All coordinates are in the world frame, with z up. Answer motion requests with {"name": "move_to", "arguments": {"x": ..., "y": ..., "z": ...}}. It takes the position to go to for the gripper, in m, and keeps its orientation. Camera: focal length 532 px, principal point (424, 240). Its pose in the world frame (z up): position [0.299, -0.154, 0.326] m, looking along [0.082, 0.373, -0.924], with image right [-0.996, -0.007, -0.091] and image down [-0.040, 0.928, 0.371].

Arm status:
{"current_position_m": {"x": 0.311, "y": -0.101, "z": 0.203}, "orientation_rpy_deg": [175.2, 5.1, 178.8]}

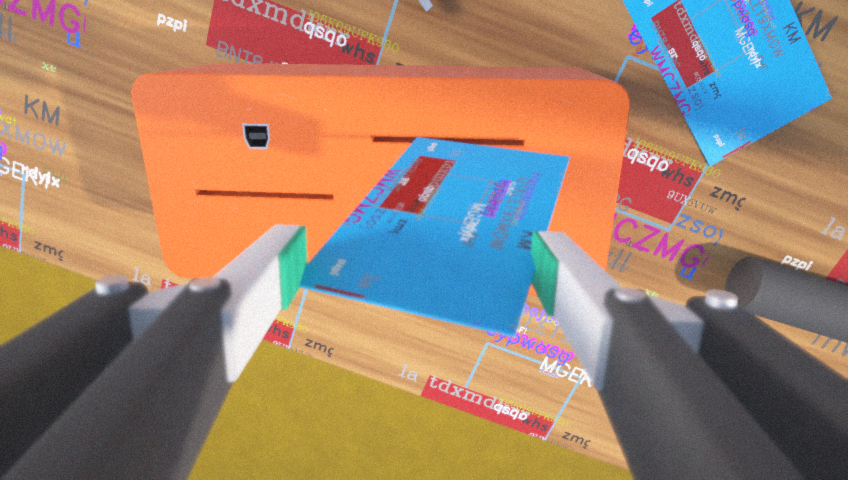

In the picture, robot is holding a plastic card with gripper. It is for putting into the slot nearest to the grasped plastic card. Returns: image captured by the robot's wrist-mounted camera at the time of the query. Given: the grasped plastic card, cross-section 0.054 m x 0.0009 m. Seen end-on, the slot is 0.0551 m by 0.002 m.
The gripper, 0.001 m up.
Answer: {"name": "move_to", "arguments": {"x": 0.311, "y": -0.101, "z": 0.204}}
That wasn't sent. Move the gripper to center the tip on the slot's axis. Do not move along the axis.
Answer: {"name": "move_to", "arguments": {"x": 0.326, "y": -0.101, "z": 0.203}}
